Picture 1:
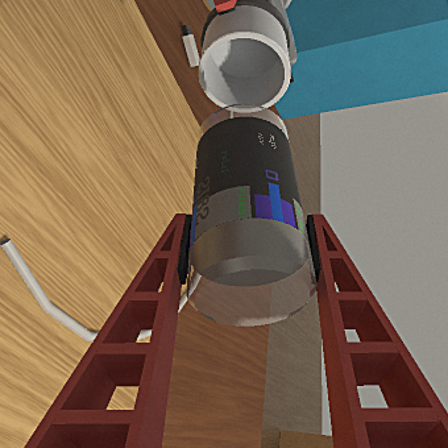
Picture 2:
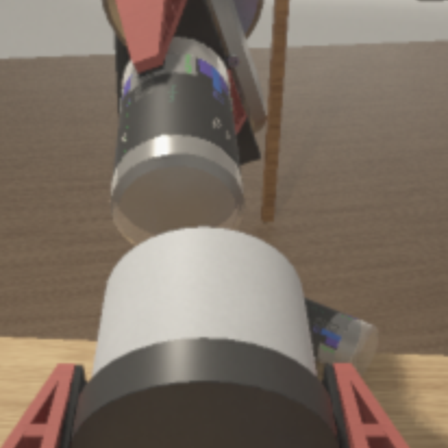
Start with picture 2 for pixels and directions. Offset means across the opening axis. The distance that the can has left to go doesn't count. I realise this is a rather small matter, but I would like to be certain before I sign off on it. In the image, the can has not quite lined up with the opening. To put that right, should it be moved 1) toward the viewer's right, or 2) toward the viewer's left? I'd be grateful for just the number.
1
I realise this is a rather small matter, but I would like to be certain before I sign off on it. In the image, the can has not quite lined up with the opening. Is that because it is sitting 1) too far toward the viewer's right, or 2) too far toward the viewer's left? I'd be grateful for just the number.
2
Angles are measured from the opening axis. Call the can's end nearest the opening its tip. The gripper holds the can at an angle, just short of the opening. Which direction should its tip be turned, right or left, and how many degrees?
Left, 2 degrees
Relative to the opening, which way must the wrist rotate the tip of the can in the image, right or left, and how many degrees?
Left, 2 degrees
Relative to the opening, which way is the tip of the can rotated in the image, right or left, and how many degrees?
Right, 2 degrees
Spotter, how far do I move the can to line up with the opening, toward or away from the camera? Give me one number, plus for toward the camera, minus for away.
+3 mm
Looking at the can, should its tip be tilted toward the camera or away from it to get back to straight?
toward
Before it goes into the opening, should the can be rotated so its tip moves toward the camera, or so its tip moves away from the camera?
It should be rotated so its tip moves toward the camera.
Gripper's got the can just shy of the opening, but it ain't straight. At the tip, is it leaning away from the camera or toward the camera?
Away
